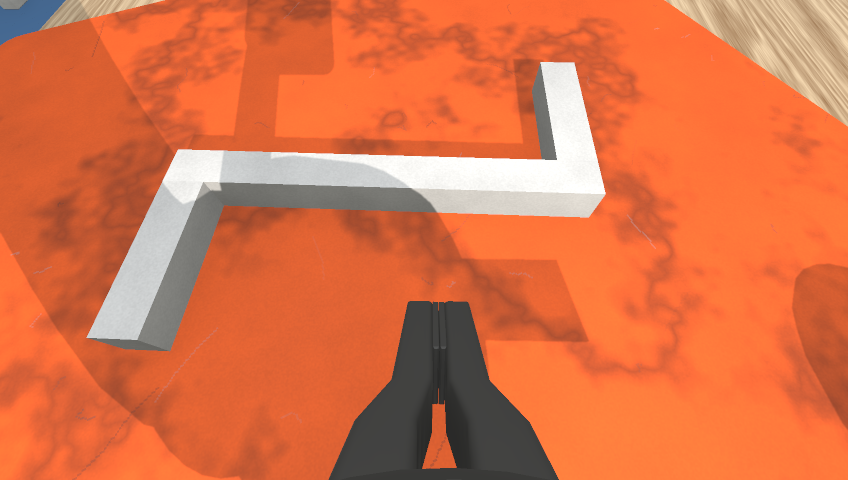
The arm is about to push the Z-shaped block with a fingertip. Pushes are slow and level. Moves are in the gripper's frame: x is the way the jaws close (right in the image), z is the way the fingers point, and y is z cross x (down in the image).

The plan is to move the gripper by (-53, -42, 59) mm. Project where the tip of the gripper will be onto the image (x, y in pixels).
(304, 146)

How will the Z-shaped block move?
It slides, and turns clockwise by about 15° (seen from above).

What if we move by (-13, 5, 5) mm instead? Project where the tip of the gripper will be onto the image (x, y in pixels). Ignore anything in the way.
(397, 330)
